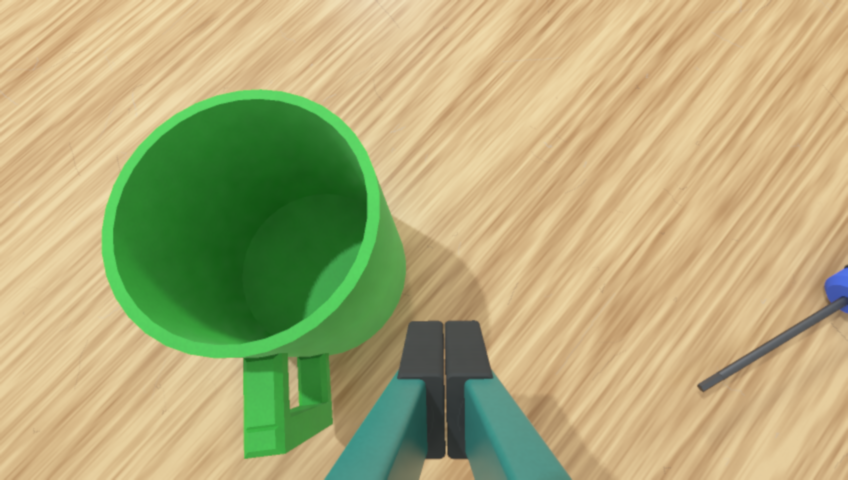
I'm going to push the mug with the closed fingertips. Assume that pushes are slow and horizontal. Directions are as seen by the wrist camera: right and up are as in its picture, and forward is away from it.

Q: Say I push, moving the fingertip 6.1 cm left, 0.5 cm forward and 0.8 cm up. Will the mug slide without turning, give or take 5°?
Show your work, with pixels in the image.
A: The push goes from [444, 353] to [241, 321].
In the image, it goes mostly left.
The center of mass is at [297, 266]. Projected to the push's height, it's at [255, 240].
The push's line passes below the center of mass.
Pushing left, below the center of mass, turns it clockwise.
Answer: No

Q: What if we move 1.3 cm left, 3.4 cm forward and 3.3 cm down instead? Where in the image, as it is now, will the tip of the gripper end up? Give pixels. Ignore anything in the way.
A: [405, 417]

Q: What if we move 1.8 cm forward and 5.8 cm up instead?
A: [441, 163]

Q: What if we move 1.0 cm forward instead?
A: [442, 344]

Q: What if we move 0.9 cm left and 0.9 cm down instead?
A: [414, 383]

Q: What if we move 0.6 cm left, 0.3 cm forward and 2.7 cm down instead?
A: [422, 442]

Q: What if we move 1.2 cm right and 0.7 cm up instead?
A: [486, 329]

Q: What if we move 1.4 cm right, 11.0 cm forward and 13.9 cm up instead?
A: [460, 46]

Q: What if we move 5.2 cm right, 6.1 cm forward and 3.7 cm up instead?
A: [558, 230]
